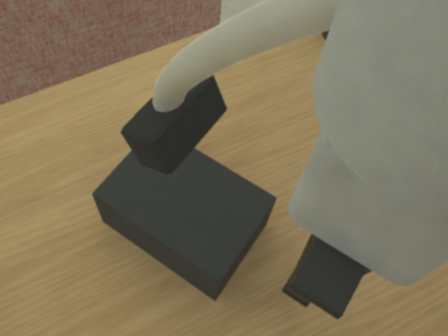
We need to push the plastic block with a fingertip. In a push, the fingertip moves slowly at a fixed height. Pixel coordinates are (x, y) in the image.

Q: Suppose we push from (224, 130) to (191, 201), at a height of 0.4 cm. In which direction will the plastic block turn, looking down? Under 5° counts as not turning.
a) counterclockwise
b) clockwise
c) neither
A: c
